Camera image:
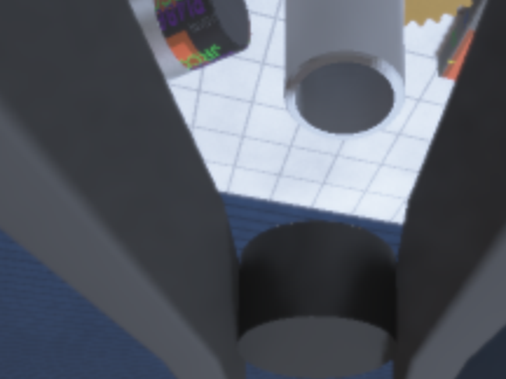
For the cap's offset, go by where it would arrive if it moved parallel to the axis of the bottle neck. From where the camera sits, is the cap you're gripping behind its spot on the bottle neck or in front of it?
In front
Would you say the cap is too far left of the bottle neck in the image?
Yes
